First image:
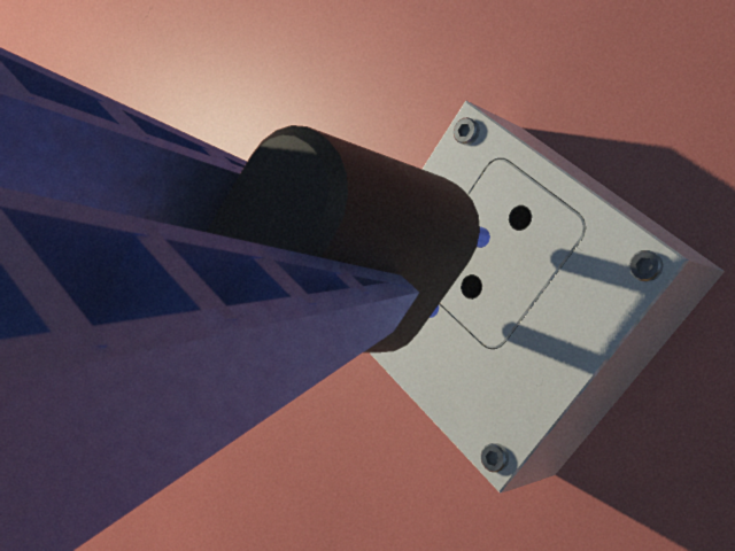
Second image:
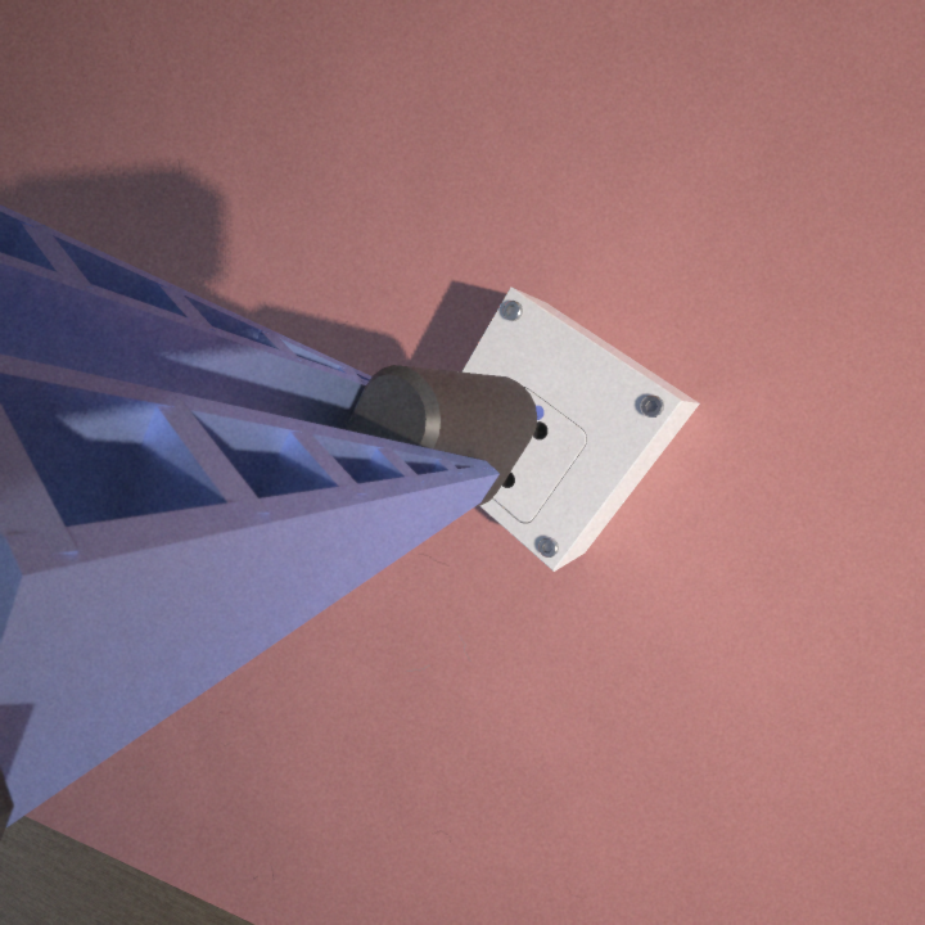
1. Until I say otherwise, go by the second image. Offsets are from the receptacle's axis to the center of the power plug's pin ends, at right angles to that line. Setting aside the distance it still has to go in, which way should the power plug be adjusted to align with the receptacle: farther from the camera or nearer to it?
Farther
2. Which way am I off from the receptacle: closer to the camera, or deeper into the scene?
Closer to the camera.
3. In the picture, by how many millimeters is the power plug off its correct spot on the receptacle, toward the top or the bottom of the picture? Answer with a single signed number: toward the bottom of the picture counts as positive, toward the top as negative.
-4.9 mm
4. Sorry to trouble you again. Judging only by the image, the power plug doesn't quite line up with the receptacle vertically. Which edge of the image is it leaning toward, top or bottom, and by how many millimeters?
Top, 4.9 mm
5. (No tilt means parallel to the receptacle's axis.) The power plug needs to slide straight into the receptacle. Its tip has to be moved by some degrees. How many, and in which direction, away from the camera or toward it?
3 degrees, away from the camera.
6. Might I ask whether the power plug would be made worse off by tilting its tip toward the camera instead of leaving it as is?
Yes
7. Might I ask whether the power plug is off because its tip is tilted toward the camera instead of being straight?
Yes
